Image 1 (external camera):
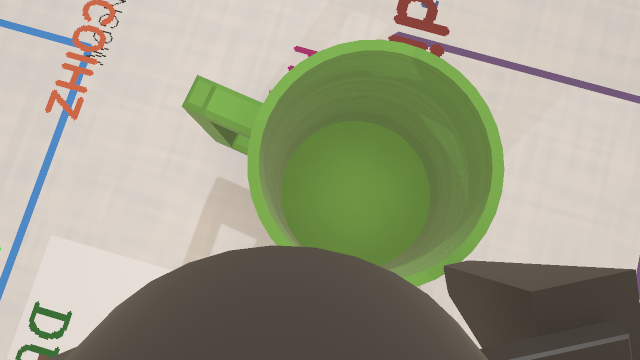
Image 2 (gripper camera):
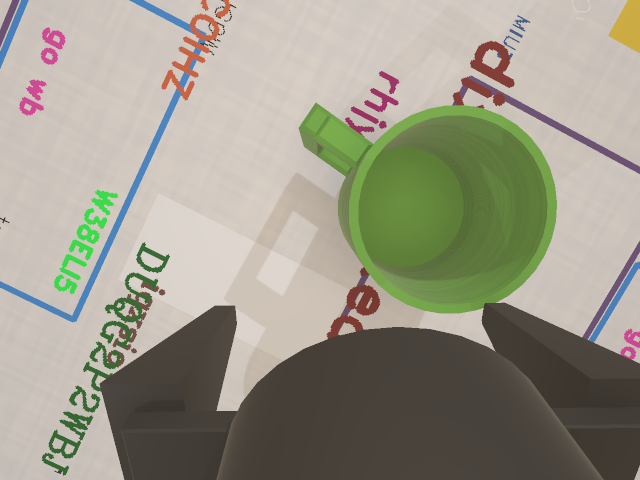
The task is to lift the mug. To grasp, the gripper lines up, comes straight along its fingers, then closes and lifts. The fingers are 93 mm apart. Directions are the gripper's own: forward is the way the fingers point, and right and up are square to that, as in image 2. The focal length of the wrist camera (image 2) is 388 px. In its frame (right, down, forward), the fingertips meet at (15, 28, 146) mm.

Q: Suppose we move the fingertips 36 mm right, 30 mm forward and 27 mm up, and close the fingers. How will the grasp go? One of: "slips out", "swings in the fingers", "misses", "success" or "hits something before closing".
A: success

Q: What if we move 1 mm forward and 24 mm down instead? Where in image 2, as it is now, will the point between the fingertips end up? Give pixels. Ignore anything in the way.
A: (357, 364)

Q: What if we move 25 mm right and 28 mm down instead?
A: (419, 373)

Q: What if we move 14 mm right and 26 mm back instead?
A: (412, 356)

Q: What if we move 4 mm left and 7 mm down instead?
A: (348, 330)

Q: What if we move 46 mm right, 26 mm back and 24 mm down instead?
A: (501, 414)

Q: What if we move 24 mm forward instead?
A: (354, 284)

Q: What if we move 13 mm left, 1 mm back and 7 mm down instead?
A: (324, 332)
